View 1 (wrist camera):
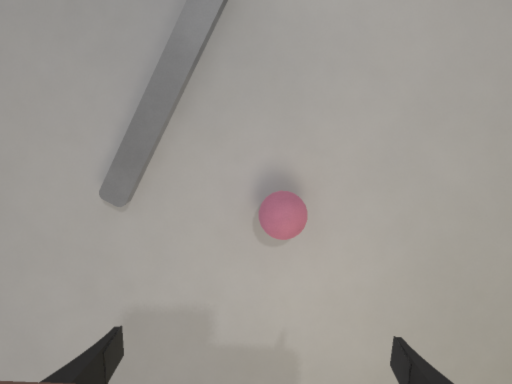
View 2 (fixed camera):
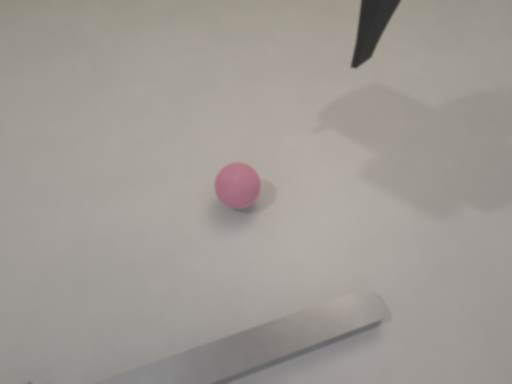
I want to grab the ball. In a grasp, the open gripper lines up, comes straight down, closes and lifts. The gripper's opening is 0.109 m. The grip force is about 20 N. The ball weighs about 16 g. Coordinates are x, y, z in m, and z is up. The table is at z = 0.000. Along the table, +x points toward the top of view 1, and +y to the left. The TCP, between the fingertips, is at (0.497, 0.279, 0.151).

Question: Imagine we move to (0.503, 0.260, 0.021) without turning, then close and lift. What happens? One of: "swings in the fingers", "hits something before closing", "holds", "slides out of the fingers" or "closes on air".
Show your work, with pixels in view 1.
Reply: Open fingertips: (213, 225) and (355, 230)
Their height above the table: 0.021 m
Way in: clear.
The fingers overlap it by 0.016 m from their tips.
Width at the pads: 0.035 m
Once gripped, the pads press on it about 20° from head-on.
Weight: about 16 g
Center of mass: (282, 215), 0.010 m horizontally from the middle of where it's gripped
The pads can hold that.
Answer: holds
